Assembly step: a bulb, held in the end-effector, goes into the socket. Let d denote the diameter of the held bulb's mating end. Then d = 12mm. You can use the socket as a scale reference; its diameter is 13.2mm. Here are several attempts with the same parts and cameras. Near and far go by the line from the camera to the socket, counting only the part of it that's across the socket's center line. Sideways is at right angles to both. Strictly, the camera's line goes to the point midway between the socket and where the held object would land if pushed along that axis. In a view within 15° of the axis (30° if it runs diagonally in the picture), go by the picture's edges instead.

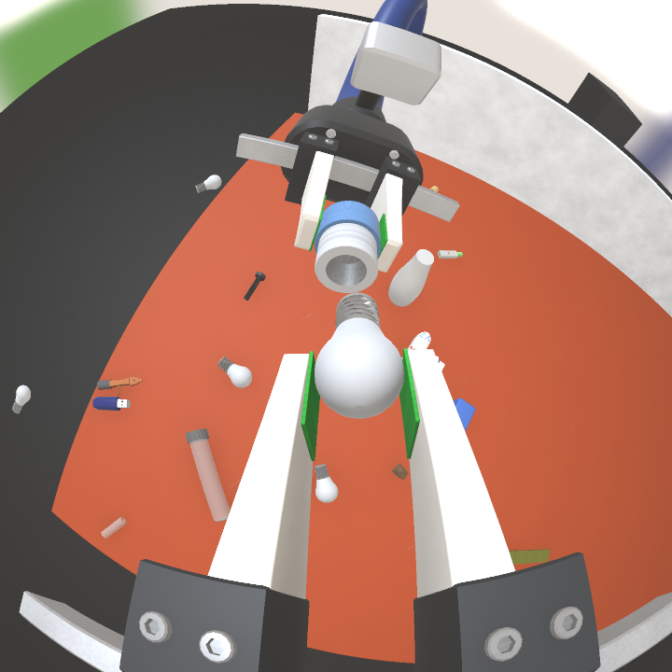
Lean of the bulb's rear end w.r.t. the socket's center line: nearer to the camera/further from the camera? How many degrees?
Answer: 11.3° nearer

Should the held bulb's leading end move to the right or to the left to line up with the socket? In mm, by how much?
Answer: 3.8 mm left
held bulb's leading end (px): [357, 309]
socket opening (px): [346, 271]

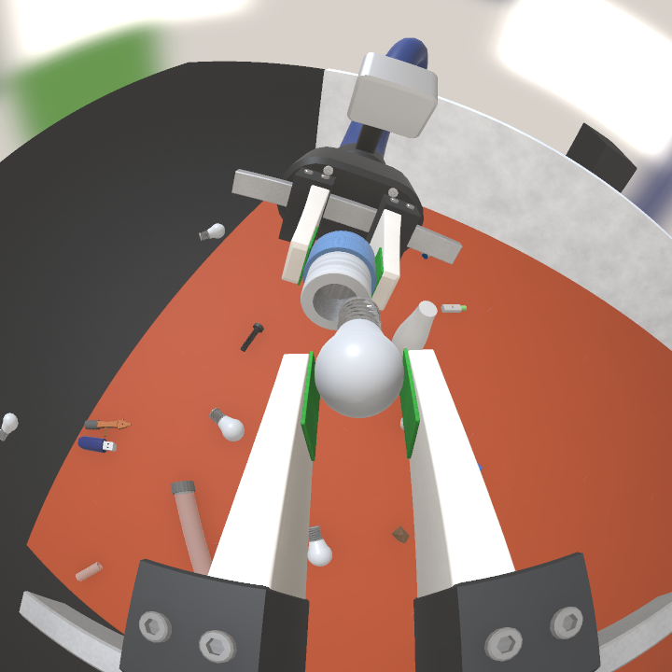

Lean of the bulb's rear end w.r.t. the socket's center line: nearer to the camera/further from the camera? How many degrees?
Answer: 3.9° nearer

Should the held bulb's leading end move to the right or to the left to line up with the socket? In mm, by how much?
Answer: 7.1 mm left
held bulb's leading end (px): [359, 313]
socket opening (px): [335, 303]

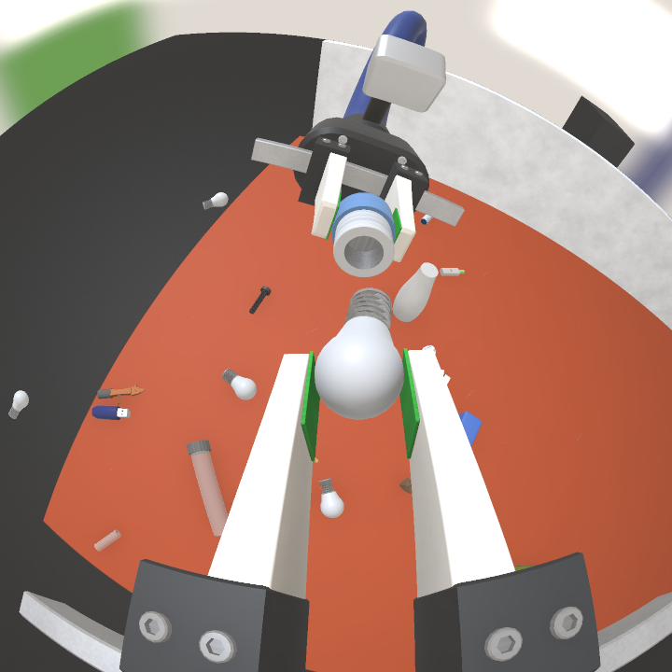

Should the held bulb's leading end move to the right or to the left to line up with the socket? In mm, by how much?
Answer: 1.8 mm left
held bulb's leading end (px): [371, 303]
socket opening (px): [363, 253]

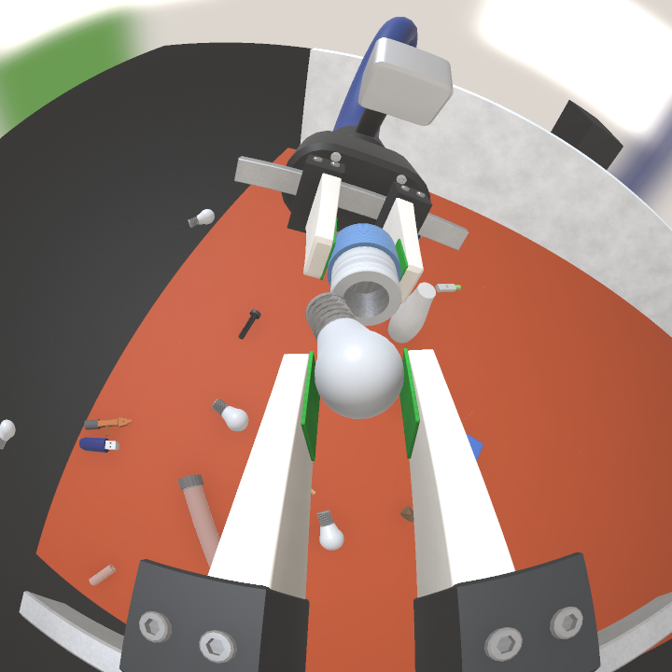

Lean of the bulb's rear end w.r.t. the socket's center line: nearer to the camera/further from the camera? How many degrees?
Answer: 0.9° nearer

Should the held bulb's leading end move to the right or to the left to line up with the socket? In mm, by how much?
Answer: 11.4 mm right
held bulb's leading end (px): [325, 308]
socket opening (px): [366, 300]

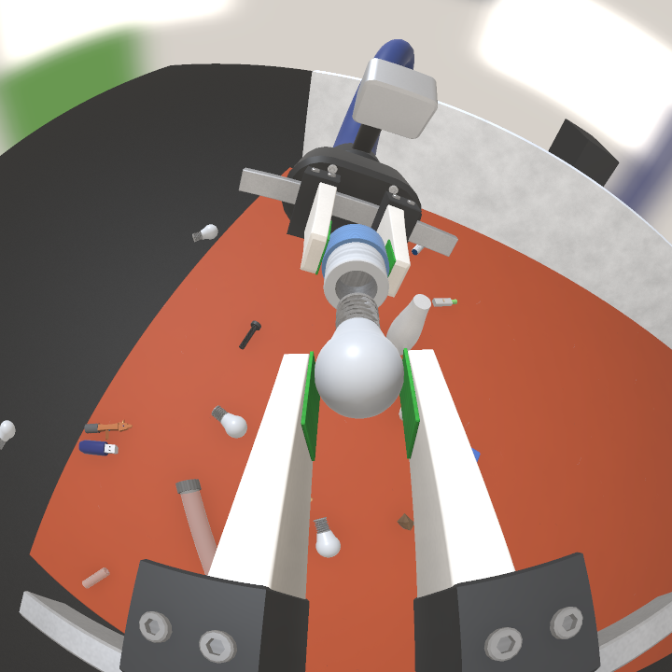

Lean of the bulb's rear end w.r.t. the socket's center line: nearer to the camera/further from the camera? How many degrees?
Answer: 0.0°

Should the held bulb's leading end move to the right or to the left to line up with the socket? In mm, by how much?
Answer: 0.0 mm
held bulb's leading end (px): [357, 309]
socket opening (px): [356, 289]

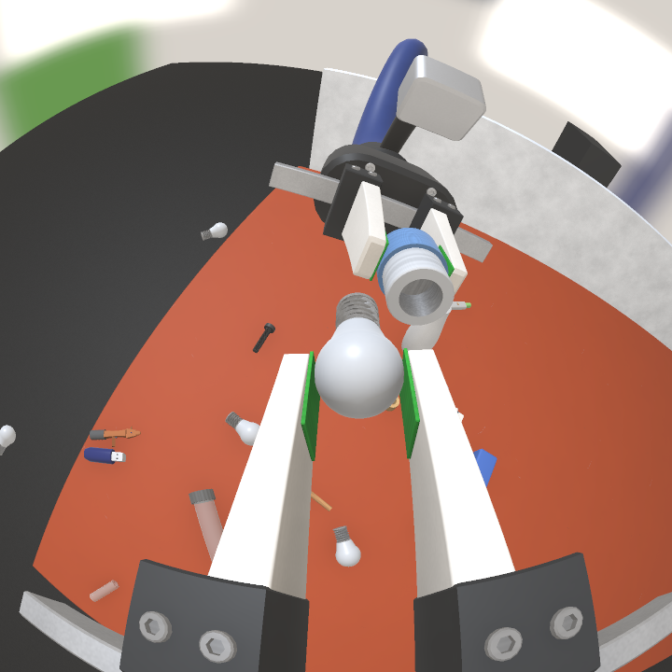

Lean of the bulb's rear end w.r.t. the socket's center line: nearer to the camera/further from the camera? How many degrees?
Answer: 0.0°

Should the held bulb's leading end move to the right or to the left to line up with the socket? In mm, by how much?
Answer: 18.7 mm right
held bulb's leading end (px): [357, 309]
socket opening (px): [421, 298]

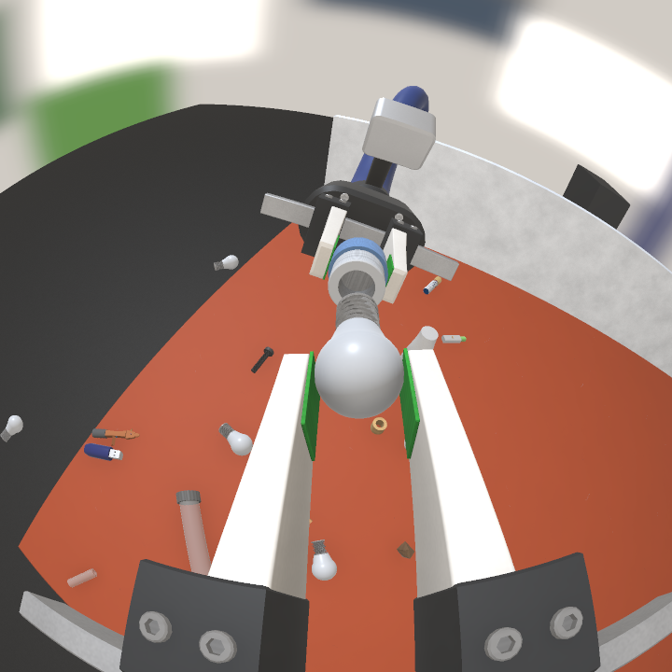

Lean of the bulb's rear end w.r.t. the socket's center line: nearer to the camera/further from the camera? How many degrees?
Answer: 8.5° further

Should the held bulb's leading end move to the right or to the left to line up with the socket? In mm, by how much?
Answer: 0.8 mm left
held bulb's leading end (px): [357, 309]
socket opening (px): [356, 287]

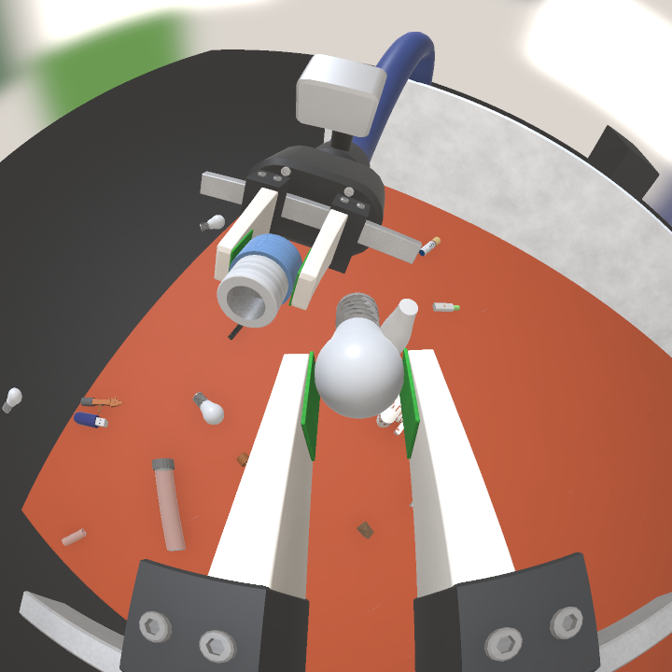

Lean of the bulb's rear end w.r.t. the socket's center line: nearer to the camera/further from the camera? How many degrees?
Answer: 4.4° nearer

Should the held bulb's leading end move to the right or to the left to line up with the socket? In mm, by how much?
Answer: 31.3 mm left
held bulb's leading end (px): [357, 309]
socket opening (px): [245, 303]
